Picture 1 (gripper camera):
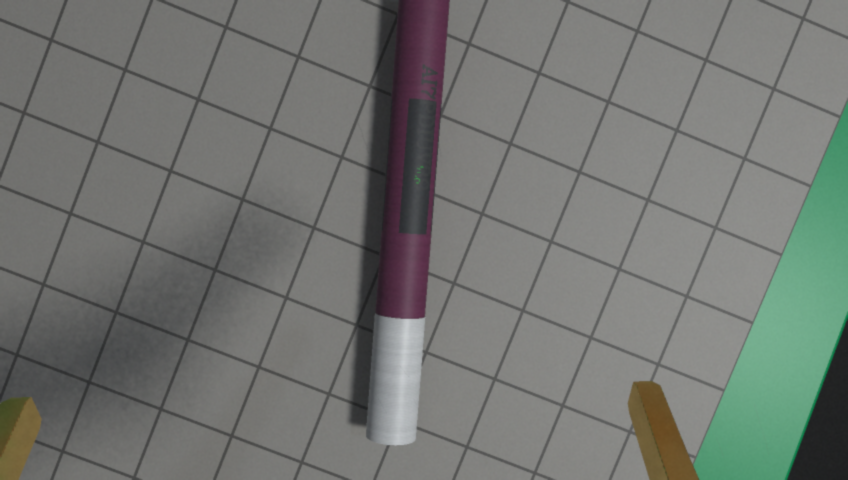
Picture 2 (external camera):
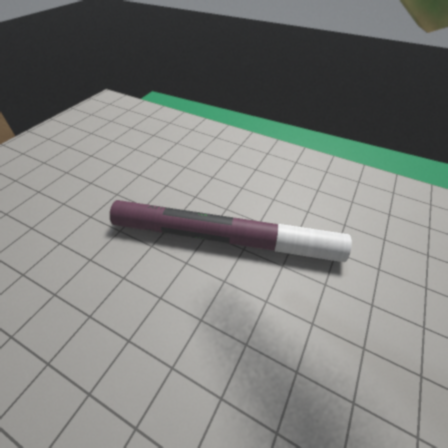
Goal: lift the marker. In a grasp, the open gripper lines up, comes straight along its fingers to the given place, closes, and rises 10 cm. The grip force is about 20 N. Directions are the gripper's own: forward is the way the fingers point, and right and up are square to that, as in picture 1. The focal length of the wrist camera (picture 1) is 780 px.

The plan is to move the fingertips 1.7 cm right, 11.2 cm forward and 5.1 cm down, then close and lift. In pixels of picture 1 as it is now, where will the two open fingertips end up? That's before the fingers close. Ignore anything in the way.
[262, 231] and [570, 225]

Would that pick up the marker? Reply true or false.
true
